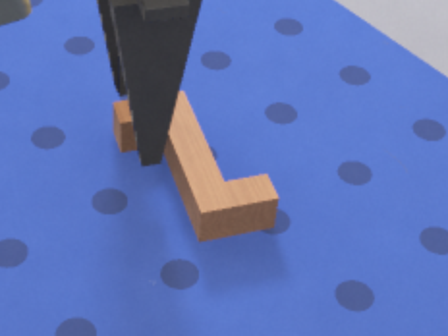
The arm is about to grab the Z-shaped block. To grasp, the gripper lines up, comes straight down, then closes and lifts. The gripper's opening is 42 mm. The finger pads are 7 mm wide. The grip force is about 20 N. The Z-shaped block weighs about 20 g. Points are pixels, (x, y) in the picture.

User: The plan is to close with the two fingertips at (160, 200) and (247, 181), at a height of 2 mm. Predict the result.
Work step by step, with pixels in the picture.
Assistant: Way in: clear.
The fingers overlap it by 17 mm from their tips.
Width at the pads: 14 mm
Once gripped, the pads press on it head-on.
Weight: about 20 g
Center of mass: (190, 163), 12 mm horizontally from the middle of where it's gripped
The pads can hold that.
Answer: It's held firmly, and lifts cleanly.
